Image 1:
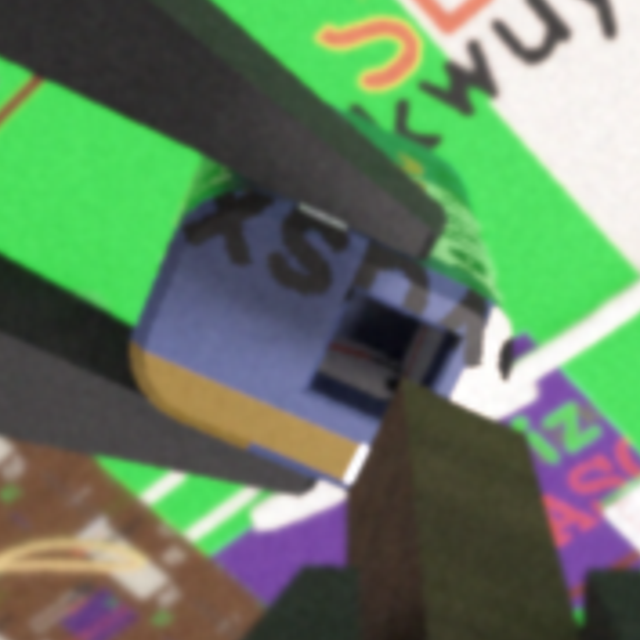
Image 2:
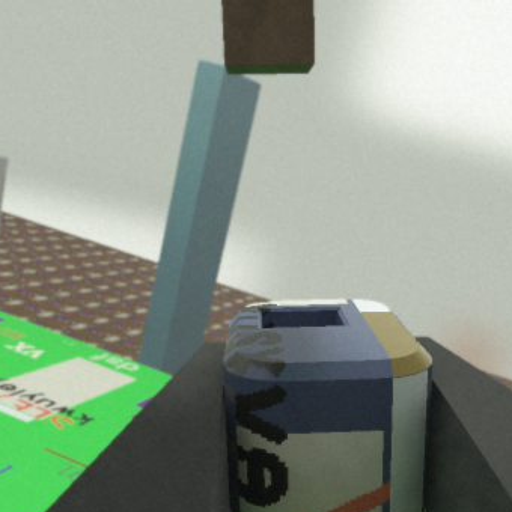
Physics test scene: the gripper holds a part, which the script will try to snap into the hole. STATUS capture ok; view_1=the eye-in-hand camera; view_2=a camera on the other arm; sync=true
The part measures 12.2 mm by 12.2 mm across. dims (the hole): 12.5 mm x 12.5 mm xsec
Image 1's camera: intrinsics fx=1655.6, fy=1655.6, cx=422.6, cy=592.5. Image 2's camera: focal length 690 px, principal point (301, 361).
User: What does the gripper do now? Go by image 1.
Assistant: Shift the part 4.2 mm left and 2.2 mm to the far side. Then slide it straight in.
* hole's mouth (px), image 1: (382, 364)
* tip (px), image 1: (435, 463)
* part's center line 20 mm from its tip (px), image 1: (447, 557)
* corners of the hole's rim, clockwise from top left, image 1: (354, 291), (458, 338), (409, 435), (307, 391)
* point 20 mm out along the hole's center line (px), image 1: (386, 428)
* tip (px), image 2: (268, 69)
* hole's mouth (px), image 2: (301, 316)
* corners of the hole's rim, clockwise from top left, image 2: (261, 308), (336, 306), (346, 324), (261, 327)
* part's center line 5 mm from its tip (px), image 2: (267, 31)
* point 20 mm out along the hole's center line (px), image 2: (299, 183)
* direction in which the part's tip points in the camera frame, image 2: [0.01, 0.96, 0.29]
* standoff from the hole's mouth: 35.9 mm
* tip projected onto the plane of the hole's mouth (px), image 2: (274, 313)
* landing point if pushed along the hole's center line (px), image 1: (419, 341)
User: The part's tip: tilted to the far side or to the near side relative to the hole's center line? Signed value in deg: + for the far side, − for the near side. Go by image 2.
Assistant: 0
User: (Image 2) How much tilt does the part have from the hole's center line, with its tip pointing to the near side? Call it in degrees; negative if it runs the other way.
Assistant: 0
